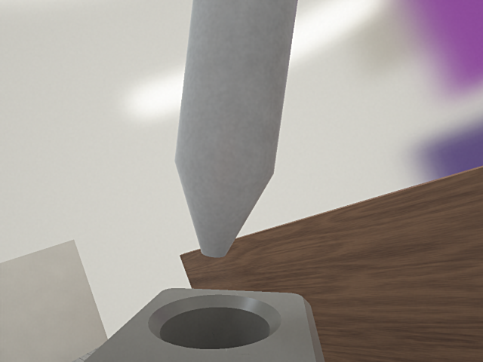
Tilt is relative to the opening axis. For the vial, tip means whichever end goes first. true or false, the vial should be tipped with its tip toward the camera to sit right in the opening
true
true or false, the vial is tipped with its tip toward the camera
false
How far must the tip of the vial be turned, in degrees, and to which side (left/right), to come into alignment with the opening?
7 degrees, right
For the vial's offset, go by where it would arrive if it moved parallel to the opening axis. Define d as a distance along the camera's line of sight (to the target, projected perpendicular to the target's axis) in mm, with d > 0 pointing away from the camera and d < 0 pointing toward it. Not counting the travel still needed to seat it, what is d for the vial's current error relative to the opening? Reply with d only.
-1.8
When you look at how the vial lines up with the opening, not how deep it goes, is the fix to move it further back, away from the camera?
Yes
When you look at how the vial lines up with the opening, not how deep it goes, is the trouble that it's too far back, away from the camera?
No
